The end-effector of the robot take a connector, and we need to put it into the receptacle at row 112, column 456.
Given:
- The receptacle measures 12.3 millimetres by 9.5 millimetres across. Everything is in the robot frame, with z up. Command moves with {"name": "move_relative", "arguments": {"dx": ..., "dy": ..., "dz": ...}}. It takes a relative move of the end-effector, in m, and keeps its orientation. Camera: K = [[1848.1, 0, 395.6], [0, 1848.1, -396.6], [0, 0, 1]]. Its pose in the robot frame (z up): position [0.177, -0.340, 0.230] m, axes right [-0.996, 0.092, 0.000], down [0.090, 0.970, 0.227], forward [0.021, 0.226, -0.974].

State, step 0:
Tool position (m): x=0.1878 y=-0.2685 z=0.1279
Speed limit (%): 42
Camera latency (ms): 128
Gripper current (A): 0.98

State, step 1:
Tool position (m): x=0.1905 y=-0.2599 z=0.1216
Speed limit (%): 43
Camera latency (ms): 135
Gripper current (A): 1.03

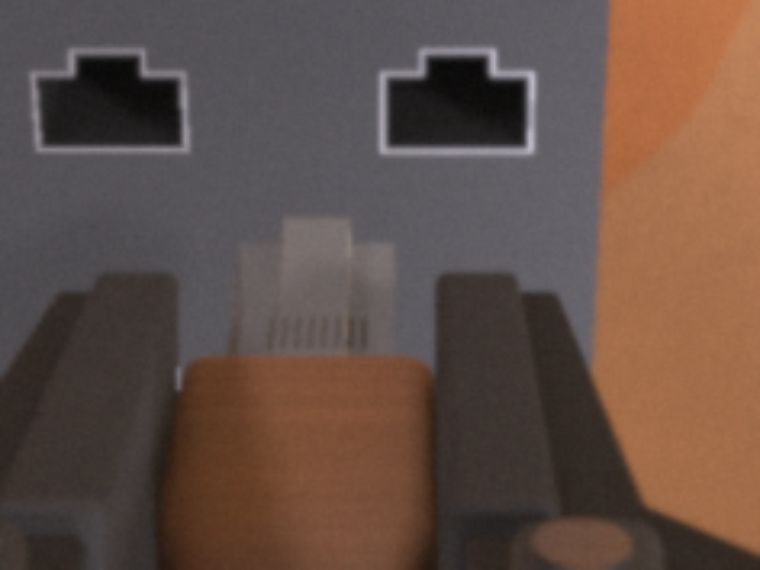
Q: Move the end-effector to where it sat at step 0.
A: {"name": "move_relative", "arguments": {"dx": -0.0027, "dy": -0.0086, "dz": 0.0063}}

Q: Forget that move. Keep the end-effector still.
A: {"name": "move_relative", "arguments": {"dx": 0.0000, "dy": 0.0000, "dz": 0.0000}}

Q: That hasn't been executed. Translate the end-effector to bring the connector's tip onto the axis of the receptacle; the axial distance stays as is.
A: {"name": "move_relative", "arguments": {"dx": -0.0112, "dy": -0.0012, "dz": 0.0003}}
